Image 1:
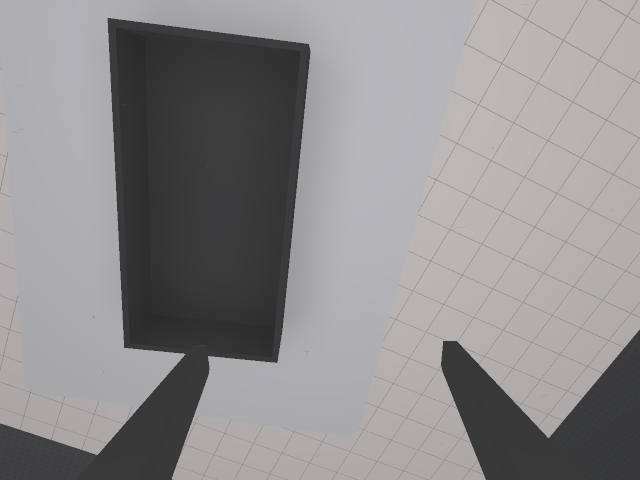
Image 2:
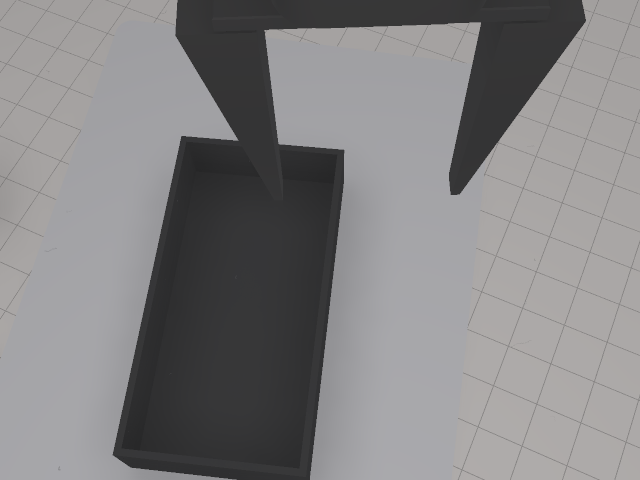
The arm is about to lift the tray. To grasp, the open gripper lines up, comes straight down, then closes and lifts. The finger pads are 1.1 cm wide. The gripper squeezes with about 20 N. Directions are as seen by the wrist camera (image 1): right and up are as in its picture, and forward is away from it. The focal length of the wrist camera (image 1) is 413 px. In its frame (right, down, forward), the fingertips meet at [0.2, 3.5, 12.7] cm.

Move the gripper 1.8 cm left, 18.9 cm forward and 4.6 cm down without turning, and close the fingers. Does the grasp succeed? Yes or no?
No

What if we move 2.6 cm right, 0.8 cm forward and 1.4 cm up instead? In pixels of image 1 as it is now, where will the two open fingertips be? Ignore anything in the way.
[294, 306] and [514, 302]

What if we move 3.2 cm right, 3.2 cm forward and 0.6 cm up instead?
[314, 317] and [502, 313]

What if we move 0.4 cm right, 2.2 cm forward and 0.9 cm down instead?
[234, 365] and [434, 362]
